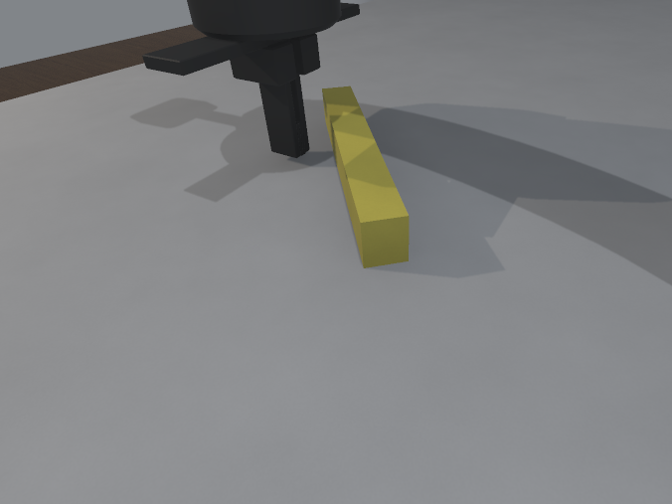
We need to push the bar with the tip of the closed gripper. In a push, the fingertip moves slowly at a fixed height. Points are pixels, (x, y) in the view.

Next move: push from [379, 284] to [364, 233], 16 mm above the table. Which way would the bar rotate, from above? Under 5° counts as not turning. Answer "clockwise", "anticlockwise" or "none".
none
